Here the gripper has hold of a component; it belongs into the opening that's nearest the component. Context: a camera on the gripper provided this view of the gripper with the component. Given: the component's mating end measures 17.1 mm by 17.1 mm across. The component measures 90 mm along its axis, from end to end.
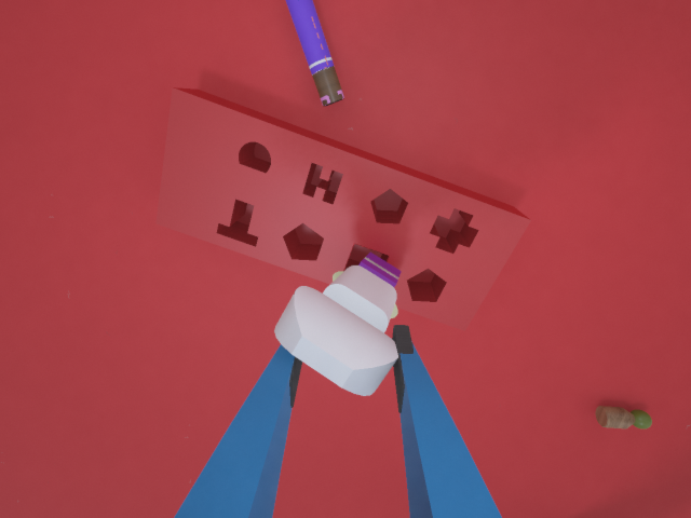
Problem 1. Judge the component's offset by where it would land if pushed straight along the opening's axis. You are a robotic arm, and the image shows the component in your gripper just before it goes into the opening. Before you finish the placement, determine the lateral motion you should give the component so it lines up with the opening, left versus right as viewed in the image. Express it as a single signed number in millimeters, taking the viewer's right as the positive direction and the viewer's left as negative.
-5.8 mm
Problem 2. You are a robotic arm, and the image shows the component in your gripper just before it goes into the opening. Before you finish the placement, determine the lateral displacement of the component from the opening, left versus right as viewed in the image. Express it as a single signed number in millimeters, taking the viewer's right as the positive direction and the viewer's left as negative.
+5.8 mm
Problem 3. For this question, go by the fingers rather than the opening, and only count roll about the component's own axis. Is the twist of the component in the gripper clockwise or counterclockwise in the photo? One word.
clockwise
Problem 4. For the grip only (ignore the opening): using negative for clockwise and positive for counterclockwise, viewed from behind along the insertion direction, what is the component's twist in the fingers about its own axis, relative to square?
-28°
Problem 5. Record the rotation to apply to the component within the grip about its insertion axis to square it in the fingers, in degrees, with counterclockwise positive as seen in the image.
+28°
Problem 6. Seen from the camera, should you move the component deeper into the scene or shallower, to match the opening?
Shallower
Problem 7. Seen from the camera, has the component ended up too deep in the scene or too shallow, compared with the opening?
Too deep
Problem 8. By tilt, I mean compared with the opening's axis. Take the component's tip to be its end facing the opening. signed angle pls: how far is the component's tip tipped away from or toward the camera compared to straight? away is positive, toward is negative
+12°
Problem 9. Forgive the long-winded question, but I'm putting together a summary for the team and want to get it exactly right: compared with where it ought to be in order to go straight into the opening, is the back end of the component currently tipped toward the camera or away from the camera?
Toward
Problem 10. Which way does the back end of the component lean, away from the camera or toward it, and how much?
Toward the camera, 12 degrees.
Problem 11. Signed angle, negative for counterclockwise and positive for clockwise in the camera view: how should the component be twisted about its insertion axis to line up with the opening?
-9°
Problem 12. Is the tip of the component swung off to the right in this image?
Yes.
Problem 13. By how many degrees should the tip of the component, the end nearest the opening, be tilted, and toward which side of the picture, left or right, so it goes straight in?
9° to the left
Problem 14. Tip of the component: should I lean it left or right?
Left.
